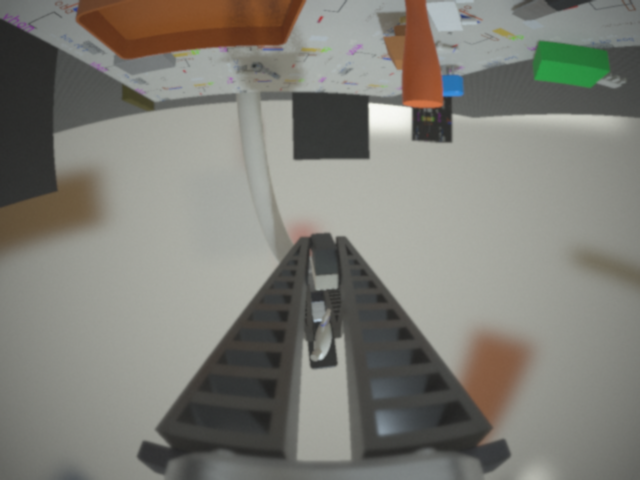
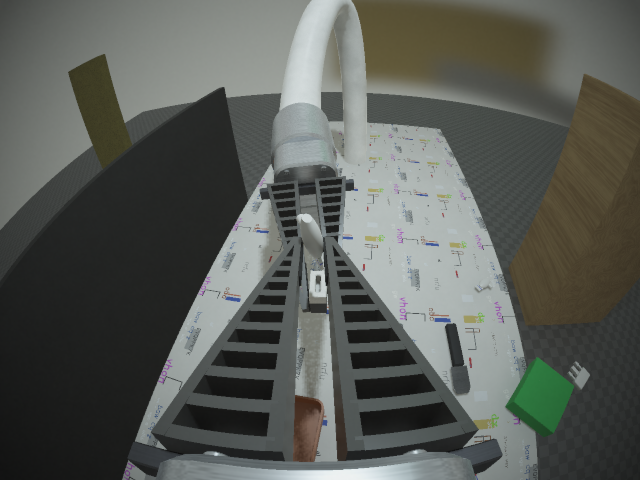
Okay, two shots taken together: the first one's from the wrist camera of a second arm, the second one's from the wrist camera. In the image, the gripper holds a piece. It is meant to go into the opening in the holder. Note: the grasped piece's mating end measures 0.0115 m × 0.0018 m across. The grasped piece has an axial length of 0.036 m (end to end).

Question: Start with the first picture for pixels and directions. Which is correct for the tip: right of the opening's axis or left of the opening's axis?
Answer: right
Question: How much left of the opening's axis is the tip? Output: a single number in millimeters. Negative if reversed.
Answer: -1.2
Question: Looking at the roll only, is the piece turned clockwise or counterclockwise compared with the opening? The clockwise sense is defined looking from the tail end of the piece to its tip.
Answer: counterclockwise
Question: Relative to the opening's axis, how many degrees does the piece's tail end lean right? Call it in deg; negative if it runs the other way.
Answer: -7
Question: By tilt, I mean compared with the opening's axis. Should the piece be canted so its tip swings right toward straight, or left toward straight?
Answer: Left
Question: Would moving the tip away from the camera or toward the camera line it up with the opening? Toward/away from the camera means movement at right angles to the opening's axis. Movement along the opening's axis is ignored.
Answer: toward
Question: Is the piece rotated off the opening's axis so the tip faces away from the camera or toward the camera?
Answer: away
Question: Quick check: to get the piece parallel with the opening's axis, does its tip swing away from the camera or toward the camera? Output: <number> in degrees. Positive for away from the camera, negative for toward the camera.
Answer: -4
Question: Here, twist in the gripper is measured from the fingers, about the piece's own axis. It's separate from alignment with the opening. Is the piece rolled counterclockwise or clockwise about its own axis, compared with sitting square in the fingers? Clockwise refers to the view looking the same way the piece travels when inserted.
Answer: counterclockwise
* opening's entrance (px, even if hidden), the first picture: [323, 279]
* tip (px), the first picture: [326, 313]
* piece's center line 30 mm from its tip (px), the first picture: [321, 350]
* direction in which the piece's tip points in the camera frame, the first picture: [0.10, -0.94, -0.32]
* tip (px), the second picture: [318, 263]
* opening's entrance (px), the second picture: [318, 283]
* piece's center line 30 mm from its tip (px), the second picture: [309, 226]
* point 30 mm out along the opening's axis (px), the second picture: [315, 256]
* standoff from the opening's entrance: 26.0 mm
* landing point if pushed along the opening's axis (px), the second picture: [320, 286]
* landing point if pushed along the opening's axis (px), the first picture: [326, 276]
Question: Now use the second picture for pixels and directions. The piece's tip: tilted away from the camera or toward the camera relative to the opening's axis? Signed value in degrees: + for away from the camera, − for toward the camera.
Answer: -4
